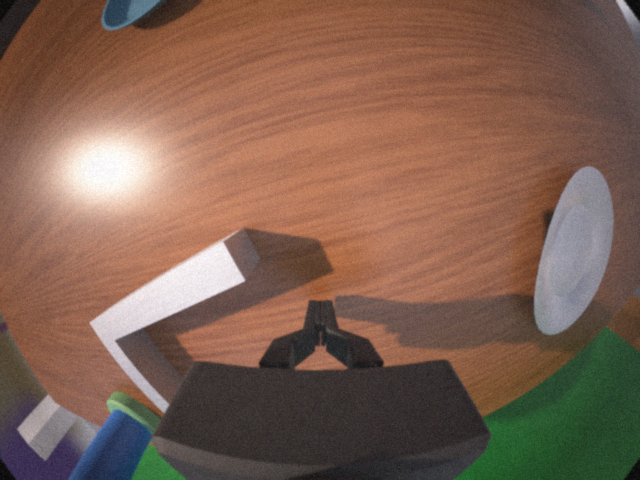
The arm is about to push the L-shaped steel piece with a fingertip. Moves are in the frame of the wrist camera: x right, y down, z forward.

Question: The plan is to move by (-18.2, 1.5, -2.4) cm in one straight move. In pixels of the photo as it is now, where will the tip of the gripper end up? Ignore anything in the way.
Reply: (81, 314)

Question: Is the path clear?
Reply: No.

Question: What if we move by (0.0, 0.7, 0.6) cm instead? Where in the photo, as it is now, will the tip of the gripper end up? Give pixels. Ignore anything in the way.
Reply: (320, 319)
